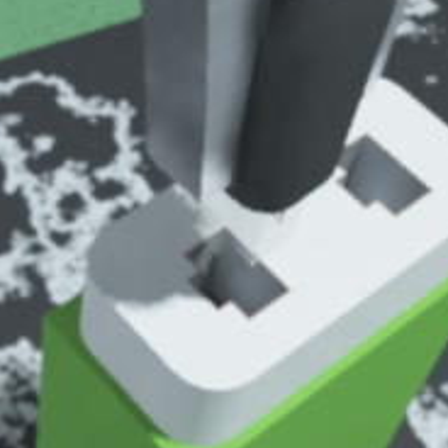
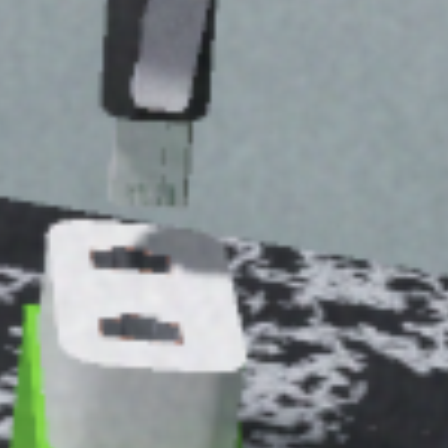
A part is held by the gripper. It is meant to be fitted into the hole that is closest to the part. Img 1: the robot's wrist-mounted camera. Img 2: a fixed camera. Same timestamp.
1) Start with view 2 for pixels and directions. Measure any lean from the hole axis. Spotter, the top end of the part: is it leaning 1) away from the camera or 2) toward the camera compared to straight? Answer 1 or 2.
1

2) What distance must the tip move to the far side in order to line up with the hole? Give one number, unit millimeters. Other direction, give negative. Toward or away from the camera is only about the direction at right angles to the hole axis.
-0.4

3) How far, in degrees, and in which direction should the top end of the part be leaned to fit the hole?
3° to the right

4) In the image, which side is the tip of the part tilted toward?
Right
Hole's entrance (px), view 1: (236, 272)
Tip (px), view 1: (239, 219)
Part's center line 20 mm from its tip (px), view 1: (264, 122)
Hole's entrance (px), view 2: (130, 262)
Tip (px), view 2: (147, 201)
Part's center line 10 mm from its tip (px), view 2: (151, 139)
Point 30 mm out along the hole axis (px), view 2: (152, 81)
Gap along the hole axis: 10.2 mm
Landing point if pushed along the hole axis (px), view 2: (140, 262)
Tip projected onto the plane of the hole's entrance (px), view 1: (227, 265)
